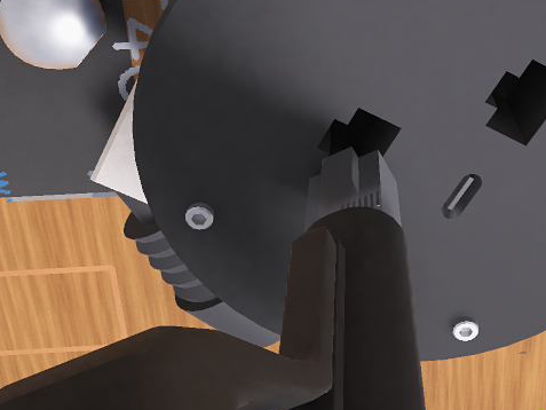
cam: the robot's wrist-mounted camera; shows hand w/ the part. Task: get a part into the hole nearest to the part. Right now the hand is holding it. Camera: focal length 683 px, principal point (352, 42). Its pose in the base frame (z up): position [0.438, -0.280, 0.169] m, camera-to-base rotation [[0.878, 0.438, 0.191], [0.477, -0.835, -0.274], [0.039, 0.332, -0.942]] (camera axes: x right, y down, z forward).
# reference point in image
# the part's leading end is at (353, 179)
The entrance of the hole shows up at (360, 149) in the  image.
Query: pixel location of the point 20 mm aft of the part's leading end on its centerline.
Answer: (353, 271)

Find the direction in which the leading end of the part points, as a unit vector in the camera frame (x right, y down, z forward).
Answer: [0.00, -0.39, 0.92]

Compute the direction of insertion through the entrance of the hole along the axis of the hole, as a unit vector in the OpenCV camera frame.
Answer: [0.00, -0.39, 0.92]

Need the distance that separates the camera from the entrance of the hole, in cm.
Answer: 10.4 cm

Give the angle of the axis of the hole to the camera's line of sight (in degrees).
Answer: 32

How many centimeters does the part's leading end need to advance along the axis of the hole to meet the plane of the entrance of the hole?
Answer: 0.0 cm

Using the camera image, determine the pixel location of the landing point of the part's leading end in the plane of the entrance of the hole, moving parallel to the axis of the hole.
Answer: (353, 179)

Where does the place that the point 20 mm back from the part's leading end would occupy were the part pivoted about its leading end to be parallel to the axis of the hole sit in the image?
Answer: (353, 271)

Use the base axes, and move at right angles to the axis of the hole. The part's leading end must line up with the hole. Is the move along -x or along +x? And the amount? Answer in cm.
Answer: 0.2 cm -x

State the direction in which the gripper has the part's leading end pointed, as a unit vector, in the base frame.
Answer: [0.00, 0.07, -1.00]

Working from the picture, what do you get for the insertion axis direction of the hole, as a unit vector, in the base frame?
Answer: [0.00, 0.07, -1.00]

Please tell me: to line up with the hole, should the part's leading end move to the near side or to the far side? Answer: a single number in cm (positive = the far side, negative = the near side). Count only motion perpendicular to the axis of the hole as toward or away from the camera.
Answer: -0.5

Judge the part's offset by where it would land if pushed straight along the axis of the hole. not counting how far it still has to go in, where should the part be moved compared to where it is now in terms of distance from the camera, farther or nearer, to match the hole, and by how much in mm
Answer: nearer, 5 mm

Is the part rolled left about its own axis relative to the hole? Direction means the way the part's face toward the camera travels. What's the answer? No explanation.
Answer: no

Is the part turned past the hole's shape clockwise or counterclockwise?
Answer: clockwise

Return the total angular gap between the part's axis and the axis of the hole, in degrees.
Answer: 0
